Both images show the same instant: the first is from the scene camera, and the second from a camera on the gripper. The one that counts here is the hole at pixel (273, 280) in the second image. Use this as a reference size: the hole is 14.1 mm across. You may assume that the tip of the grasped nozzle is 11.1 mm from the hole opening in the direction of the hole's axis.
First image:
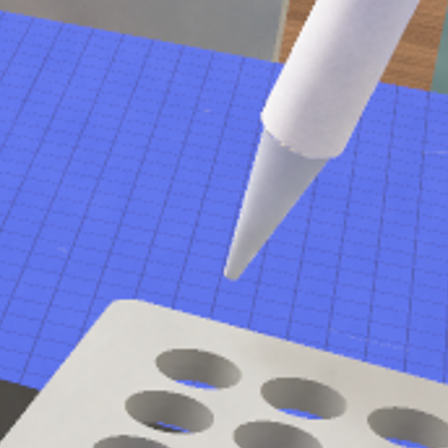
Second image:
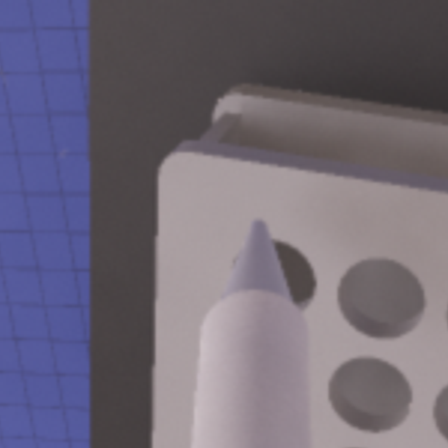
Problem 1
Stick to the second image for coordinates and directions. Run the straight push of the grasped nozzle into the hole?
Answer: Not yet. Tilt the grasped nozzle's tail end 15° left and 5° up in the image, pivoting on its leading end. Shift the grasped nozzle 13.9 mm down in the image. Then push it straight in.
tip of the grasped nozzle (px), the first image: [230, 275]
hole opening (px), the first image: [198, 368]
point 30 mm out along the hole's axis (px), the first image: [228, 199]
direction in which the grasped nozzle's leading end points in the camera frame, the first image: [-0.33, 0.82, 0.47]
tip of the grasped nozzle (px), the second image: [258, 226]
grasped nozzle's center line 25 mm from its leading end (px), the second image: [255, 316]
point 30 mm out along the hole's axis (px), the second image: [218, 367]
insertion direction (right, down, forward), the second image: [0.27, -0.49, 0.83]
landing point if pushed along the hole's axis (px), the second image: [278, 198]
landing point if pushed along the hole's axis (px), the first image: [219, 336]
